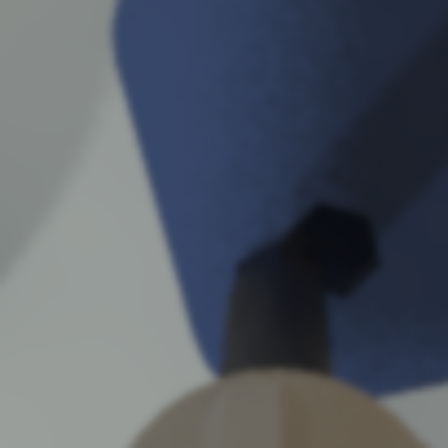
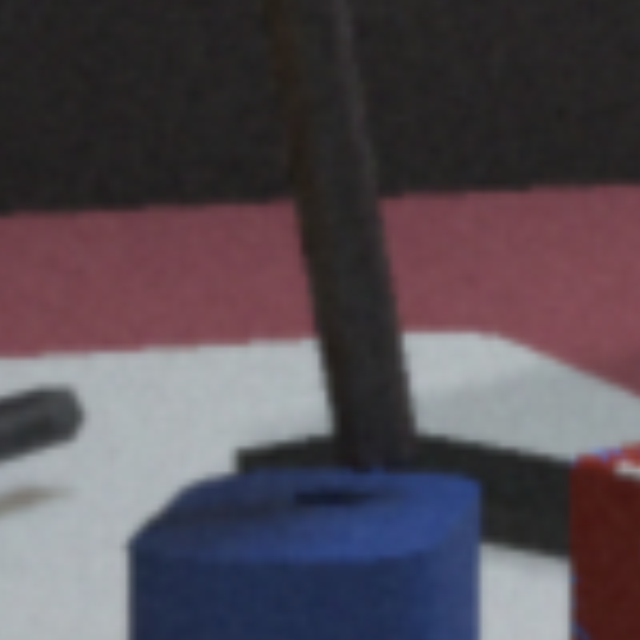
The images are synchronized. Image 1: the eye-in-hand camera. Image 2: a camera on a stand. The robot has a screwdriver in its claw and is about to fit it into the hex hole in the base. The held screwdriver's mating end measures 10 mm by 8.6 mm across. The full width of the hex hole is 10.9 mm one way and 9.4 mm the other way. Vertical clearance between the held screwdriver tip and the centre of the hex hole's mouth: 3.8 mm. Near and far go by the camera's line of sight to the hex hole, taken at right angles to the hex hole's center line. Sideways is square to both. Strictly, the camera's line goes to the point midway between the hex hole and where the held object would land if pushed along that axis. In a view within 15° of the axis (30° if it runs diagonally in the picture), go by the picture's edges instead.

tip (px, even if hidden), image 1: (276, 286)
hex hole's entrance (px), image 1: (332, 250)
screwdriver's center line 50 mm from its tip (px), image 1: (276, 436)
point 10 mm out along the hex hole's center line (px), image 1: (320, 276)
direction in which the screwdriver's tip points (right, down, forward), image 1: [0.02, -0.15, 0.99]
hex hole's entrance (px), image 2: (329, 497)
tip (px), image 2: (380, 465)
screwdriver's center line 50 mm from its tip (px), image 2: (311, 52)
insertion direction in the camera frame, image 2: [-0.02, 0.99, 0.15]
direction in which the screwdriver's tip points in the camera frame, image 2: [0.14, 0.98, 0.15]
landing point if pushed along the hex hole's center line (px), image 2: (380, 496)
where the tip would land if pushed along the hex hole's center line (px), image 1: (282, 276)
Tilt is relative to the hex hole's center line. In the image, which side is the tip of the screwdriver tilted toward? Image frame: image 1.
Left
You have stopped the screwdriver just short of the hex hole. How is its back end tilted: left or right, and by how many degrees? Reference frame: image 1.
Right, 7°
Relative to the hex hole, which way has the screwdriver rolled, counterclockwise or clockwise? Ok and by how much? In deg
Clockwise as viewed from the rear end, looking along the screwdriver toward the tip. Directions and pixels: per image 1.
clockwise, 16°
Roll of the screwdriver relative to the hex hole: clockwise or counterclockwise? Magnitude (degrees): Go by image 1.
clockwise, 16°
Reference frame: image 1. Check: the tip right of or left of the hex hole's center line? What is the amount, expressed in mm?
left, 3.4 mm
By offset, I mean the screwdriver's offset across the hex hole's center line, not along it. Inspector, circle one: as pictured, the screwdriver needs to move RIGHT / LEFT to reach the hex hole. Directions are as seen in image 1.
Right
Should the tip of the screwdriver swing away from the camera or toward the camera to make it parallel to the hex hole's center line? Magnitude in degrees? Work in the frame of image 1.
toward, 6°
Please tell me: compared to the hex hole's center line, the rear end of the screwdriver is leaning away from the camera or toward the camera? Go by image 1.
toward
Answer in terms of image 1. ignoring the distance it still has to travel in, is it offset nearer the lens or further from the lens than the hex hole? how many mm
further from the lens, 5.0 mm
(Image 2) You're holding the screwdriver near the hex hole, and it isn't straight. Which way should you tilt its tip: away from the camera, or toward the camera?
away
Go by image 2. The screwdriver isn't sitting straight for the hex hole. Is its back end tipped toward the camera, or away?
Away
